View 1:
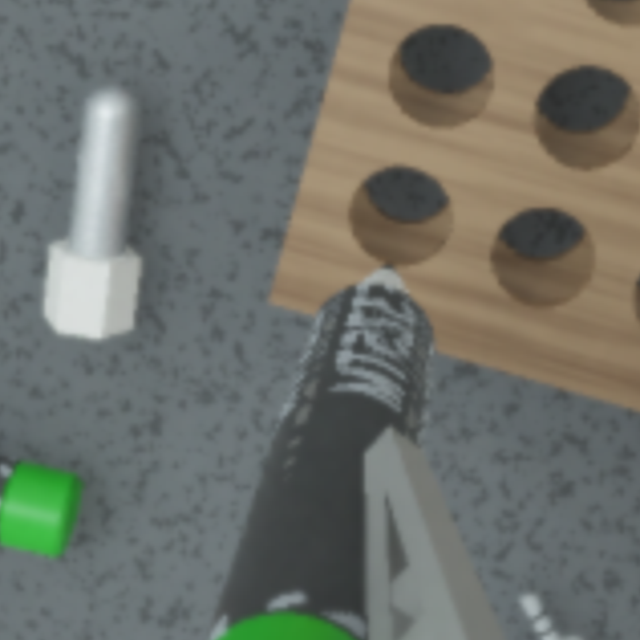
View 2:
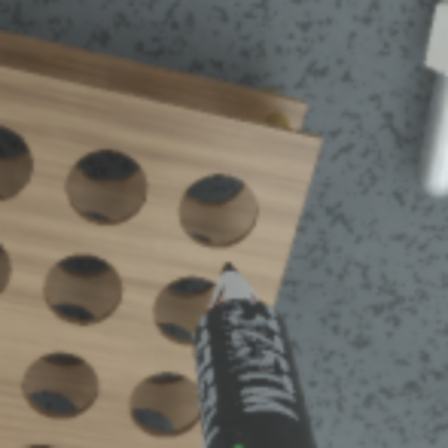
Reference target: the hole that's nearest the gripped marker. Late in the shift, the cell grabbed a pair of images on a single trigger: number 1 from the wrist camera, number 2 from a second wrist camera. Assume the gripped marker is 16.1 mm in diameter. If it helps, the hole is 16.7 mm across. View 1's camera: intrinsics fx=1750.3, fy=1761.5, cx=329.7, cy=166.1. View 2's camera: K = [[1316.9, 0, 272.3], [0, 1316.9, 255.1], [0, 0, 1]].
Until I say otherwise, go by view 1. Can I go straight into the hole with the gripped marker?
Yes. It's lined up and straight, so push it straight in.
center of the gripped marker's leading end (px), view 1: [389, 268]
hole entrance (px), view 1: [400, 216]
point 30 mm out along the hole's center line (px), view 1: [387, 273]
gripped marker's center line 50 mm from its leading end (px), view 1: [359, 398]
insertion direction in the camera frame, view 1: [0.10, -0.24, 0.96]
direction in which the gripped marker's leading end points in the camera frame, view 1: [0.10, -0.24, 0.96]
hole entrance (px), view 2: [218, 211]
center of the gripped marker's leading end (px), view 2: [227, 265]
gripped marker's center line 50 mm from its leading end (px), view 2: [250, 396]
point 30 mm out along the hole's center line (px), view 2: [228, 270]
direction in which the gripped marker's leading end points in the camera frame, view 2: [-0.10, -0.40, 0.91]
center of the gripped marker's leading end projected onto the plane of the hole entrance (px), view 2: [218, 211]
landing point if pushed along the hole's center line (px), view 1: [400, 216]
